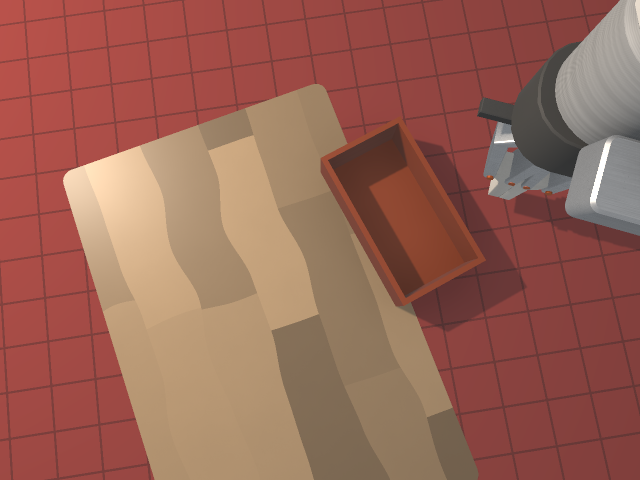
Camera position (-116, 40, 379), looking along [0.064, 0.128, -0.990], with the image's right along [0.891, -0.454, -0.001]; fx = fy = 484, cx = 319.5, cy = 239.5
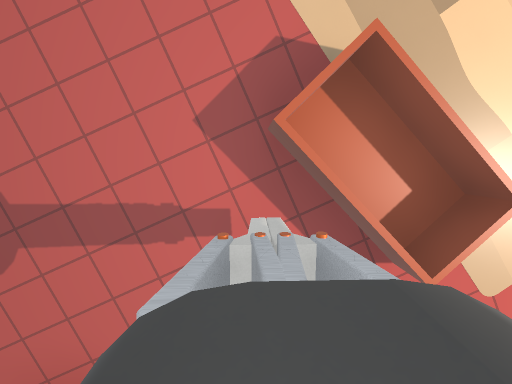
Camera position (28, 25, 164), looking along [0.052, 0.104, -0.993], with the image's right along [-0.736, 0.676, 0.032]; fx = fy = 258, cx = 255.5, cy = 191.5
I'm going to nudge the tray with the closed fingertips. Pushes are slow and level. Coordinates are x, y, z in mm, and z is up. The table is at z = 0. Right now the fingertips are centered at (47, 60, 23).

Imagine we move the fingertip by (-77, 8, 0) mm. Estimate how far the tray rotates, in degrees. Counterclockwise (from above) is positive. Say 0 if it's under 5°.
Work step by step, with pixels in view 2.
The push goes from (265, 232) to (378, 149).
In view 2, it goes mostly right.
The center of mass is at (382, 162). Projected to the push's height, it's at (391, 161).
The push's line passes above the center of mass.
Pushing right, above the center of mass, turns it clockwise.
Answer: -21

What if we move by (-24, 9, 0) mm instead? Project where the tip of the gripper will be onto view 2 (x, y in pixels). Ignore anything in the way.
(308, 216)

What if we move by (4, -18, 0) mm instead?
(237, 213)
